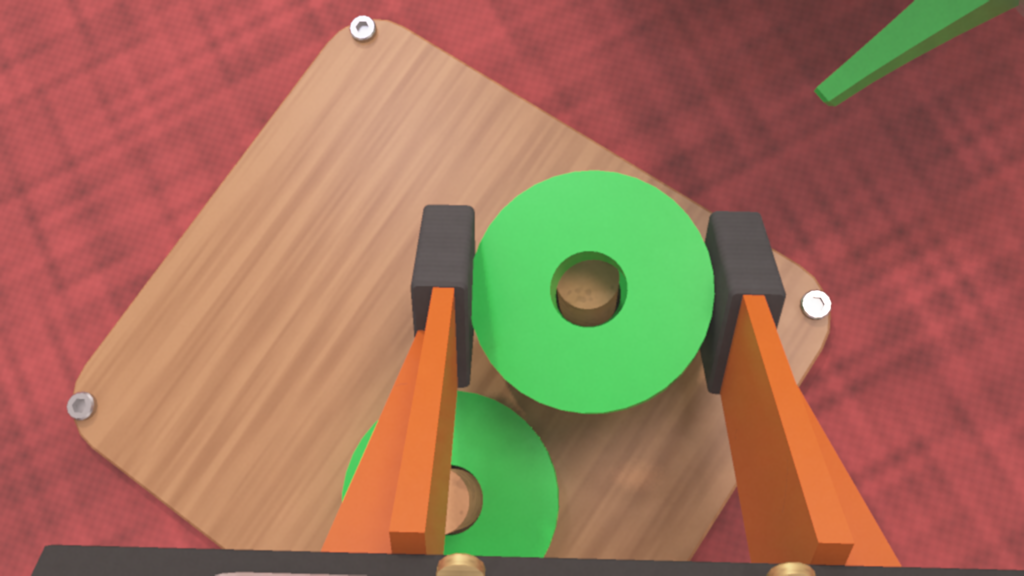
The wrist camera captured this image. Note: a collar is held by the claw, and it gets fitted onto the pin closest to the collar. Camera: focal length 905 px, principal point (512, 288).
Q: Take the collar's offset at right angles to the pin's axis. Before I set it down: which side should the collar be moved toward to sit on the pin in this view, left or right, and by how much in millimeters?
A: Left, 1 millimeter
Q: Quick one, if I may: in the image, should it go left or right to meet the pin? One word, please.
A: left
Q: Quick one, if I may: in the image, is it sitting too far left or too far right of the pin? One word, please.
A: right
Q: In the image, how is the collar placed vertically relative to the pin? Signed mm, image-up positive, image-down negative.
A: -4 mm
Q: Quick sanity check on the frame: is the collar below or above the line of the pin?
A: Below
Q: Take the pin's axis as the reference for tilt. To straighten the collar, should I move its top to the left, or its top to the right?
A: Top to the right
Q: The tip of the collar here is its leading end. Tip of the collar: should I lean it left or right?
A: Left.
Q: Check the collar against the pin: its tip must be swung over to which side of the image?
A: Left
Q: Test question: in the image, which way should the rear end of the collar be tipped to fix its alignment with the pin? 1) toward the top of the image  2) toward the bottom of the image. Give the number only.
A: 1
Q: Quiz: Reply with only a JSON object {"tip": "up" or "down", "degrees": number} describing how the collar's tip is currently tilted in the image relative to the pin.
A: {"tip": "up", "degrees": 3}
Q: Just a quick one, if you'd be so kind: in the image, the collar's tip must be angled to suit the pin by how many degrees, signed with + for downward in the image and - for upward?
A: +3°
